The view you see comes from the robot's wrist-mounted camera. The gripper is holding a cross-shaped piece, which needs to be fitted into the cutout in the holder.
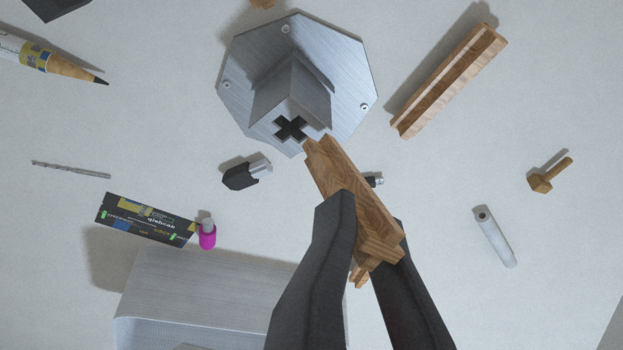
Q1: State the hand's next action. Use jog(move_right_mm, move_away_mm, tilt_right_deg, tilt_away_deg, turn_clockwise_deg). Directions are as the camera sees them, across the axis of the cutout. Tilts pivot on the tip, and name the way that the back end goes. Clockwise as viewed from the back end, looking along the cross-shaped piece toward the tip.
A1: jog(-15.8, -1.5, -15, 15, 7)
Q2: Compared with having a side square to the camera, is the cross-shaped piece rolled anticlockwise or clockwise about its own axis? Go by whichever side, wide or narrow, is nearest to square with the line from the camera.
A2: Anticlockwise
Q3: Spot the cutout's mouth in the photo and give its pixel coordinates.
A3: [290, 129]
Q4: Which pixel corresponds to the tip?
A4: [318, 148]
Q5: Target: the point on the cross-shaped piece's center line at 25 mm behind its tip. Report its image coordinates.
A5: [333, 173]
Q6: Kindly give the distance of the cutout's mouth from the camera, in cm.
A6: 20.1 cm
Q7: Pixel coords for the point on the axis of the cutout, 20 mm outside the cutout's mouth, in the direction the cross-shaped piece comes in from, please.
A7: [288, 154]
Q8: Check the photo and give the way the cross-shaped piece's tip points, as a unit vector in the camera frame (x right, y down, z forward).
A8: [-0.27, -0.52, 0.81]
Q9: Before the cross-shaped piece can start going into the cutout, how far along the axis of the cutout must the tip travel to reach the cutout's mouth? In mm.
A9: 13.2 mm
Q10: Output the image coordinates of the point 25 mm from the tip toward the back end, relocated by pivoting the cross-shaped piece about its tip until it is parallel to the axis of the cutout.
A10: [319, 184]
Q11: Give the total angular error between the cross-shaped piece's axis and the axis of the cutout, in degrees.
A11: 21
